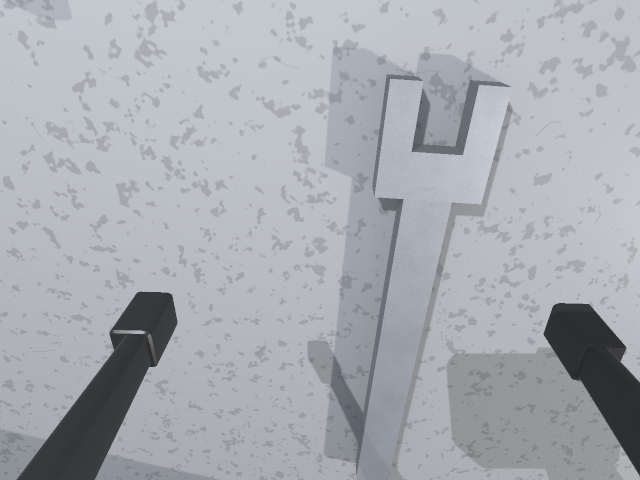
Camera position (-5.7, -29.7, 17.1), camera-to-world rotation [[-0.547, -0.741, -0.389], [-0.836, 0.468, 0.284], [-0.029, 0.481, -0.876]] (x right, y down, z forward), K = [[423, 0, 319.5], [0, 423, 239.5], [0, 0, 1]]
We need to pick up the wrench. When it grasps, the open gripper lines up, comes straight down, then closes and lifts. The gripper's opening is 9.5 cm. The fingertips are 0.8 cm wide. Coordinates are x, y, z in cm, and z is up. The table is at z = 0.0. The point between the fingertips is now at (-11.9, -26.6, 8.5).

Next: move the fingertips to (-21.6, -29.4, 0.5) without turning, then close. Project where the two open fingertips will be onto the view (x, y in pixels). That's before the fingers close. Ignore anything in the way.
(402, 317) and (597, 322)

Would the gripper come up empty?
Yes.
